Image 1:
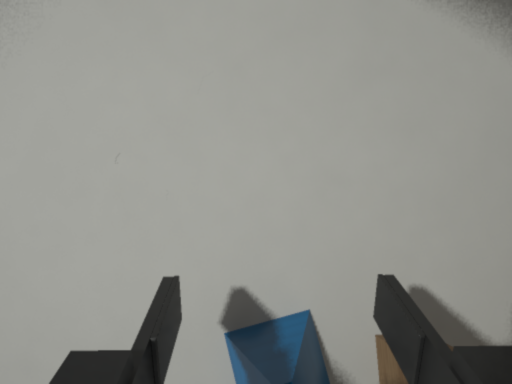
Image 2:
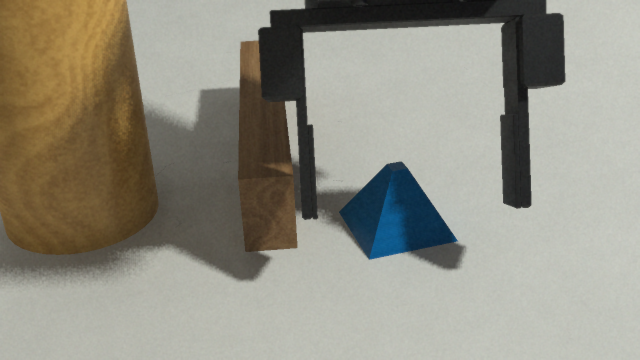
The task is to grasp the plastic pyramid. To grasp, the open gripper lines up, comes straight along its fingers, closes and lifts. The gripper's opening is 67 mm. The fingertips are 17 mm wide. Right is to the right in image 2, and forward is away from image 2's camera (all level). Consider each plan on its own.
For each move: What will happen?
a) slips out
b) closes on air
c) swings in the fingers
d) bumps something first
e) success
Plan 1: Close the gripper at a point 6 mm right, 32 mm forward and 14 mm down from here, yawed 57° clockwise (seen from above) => a
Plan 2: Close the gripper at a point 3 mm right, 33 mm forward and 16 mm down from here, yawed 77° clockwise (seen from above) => a
